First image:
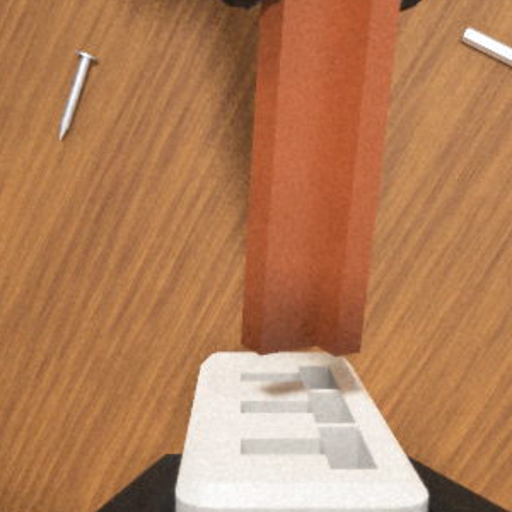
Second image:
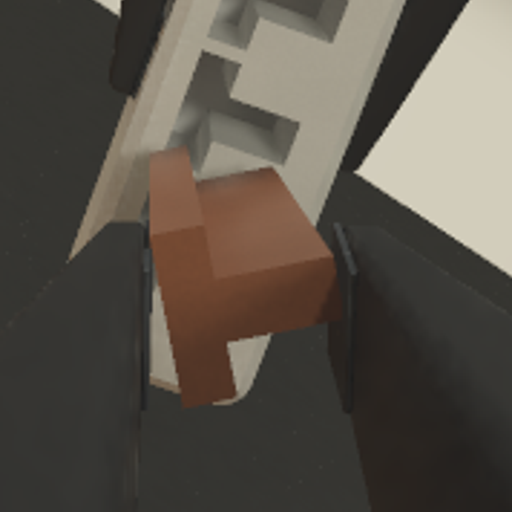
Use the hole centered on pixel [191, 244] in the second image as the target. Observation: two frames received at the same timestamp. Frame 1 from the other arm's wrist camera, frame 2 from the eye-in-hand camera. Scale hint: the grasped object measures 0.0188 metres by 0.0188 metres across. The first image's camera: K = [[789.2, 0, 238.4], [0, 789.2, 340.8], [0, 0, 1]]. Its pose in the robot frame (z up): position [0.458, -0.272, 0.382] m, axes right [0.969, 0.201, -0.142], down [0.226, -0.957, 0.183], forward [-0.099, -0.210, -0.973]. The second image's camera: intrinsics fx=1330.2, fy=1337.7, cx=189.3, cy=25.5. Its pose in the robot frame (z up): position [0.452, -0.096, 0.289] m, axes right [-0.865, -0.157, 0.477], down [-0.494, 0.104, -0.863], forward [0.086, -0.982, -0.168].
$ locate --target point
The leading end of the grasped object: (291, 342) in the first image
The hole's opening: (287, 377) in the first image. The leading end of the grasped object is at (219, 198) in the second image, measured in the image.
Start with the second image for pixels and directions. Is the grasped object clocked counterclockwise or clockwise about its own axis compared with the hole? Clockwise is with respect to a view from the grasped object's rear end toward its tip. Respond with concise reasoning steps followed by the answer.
Across its tip, its midline runs from (161, 210) to (276, 186)
Matched to the hole, that would run from (163, 178) to (274, 218)
So it's rolled about 31° counterclockwise
Final answer: Counterclockwise

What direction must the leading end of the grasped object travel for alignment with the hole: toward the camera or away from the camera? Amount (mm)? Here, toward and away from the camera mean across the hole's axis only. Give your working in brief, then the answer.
The second image: tip at (219, 198), hole at (191, 244)
The first image: tip at (291, 342), hole at (287, 377)
Let g be the gap along the axis, d the offset away from the second image's camera, and s the offset to the right in the second image
s ≈ 5.5 mm
In the second image it looks -6.9 mm out along the axis: 0.35 g + 0.94 d - 0.03 s = -6.9
In the first image it looks 6.6 mm out along the axis: 0.97 g + 0.21 d - 0.12 s = 6.6
Solving: g = 9.8 mm, d = -10.8 mm
Final answer: 10.8 mm away

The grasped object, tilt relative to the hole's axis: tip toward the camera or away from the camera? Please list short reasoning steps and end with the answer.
If it were straight, the grasped object would be seen about 18° from end-on
It's seen about 9° from end-on
Its rear end leans 18 - 9 = 9° toward the camera, so its tip points away from the camera
Final answer: Away

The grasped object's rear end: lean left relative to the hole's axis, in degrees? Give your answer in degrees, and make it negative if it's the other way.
-1

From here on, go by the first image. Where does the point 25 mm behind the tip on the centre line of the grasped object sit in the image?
(302, 214)

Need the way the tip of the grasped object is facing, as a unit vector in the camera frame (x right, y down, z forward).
[-0.05, 0.94, 0.35]

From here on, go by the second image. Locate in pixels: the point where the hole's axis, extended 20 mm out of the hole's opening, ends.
(194, 290)

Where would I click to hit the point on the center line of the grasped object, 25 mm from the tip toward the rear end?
(228, 226)

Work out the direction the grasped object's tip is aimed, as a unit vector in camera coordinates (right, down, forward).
[-0.03, -0.03, 1.00]

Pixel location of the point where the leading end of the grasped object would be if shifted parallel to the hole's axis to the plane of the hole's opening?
(216, 179)

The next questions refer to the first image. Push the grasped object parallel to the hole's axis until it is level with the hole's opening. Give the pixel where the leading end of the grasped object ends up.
(290, 392)

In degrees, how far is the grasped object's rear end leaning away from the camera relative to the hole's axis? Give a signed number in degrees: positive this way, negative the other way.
-8

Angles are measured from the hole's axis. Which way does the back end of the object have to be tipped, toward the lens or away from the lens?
Away from the lens

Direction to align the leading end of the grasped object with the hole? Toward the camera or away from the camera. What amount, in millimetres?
12.0 mm away

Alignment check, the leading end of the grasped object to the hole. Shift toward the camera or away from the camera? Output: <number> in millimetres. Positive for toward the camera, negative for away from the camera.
-12.0
